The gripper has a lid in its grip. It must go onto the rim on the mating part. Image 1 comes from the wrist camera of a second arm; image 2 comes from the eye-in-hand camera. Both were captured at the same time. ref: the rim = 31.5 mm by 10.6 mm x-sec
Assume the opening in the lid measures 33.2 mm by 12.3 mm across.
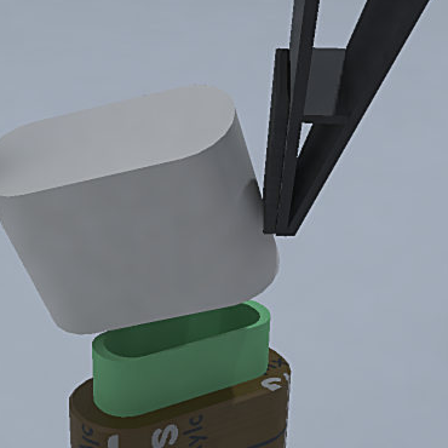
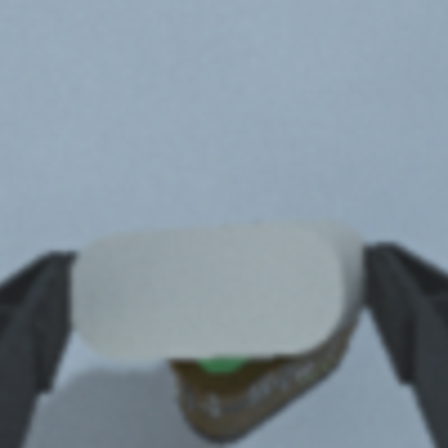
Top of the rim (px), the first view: [183, 328]
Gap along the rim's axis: 8.2 mm

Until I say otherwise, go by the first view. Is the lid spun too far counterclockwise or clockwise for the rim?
Clockwise

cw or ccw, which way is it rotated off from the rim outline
cw
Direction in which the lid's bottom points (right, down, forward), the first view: [0.26, 0.67, 0.70]
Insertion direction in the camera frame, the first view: [-0.02, 0.88, 0.47]
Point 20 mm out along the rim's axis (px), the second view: [278, 254]
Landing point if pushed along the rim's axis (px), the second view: [253, 290]

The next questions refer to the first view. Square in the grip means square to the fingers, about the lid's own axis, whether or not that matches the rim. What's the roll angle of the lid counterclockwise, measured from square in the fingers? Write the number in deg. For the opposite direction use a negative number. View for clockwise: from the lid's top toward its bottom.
3
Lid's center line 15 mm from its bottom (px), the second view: [229, 284]
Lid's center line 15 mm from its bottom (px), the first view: [134, 213]
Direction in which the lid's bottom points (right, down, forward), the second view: [0.29, 0.11, 0.95]
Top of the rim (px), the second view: [274, 289]
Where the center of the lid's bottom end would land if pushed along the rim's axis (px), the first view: [163, 328]

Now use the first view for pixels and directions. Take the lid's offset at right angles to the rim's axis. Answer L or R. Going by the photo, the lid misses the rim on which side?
L
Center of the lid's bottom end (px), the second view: [254, 277]
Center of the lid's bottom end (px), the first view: [163, 282]

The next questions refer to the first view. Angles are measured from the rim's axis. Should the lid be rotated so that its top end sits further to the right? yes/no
yes

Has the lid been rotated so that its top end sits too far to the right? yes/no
no

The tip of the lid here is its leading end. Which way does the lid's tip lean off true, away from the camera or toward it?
Away
